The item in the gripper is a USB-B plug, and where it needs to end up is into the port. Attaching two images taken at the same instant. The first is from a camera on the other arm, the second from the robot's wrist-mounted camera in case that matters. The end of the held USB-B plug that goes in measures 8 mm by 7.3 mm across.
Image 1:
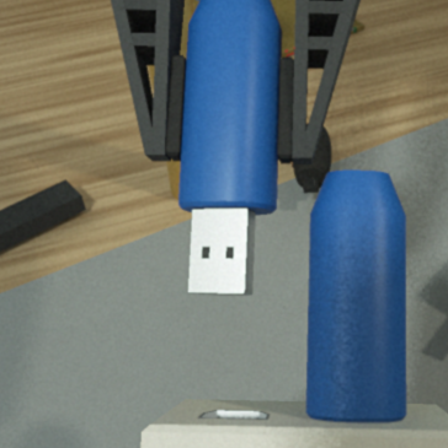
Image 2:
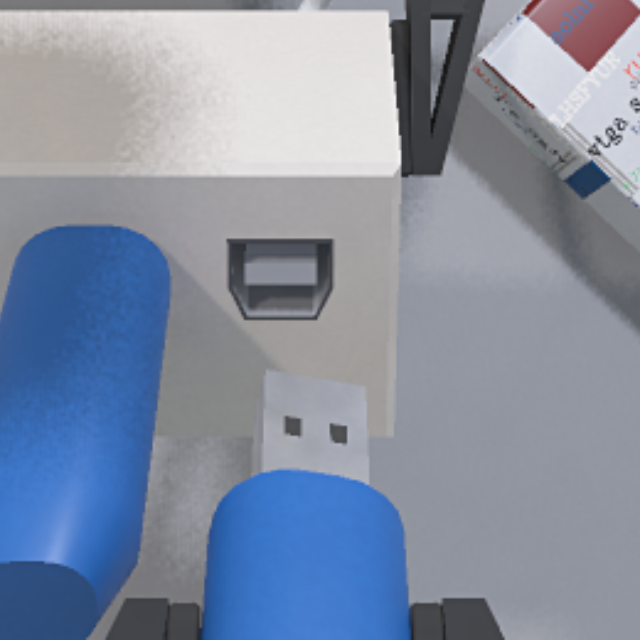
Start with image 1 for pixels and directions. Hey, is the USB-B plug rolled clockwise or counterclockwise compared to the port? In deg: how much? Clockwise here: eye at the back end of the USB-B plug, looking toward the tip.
12 degrees clockwise
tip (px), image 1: (224, 294)
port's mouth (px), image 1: (235, 414)
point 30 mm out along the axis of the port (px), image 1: (244, 200)
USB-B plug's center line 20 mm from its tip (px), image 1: (230, 156)
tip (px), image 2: (305, 411)
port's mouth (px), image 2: (280, 279)
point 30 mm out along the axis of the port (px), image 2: (273, 558)
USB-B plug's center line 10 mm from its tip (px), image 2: (305, 512)
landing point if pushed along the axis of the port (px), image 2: (306, 275)
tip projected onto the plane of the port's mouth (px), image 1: (218, 414)

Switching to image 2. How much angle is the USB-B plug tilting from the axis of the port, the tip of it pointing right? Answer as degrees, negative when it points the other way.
0
